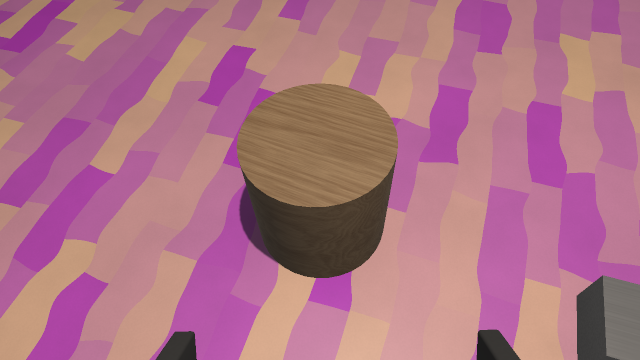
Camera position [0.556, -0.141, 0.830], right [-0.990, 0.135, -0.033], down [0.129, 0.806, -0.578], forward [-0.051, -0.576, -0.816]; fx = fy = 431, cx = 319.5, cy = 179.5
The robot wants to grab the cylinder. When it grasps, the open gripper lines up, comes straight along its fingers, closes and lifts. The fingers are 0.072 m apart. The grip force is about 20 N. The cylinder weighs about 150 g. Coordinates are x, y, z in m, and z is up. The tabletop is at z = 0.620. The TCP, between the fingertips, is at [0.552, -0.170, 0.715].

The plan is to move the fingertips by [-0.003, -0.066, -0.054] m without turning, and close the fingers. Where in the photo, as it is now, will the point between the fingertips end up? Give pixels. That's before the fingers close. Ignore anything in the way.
[319, 224]

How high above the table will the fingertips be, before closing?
0.040 m

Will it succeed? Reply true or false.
false
